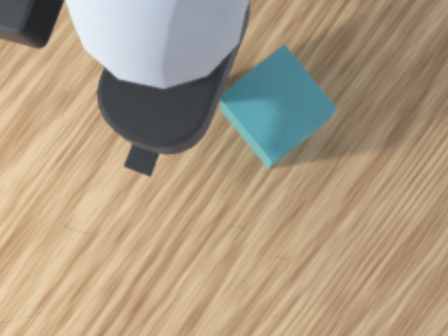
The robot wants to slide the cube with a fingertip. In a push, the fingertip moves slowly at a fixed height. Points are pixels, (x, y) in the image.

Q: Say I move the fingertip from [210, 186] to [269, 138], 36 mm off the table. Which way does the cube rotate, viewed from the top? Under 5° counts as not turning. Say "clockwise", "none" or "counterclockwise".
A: counterclockwise
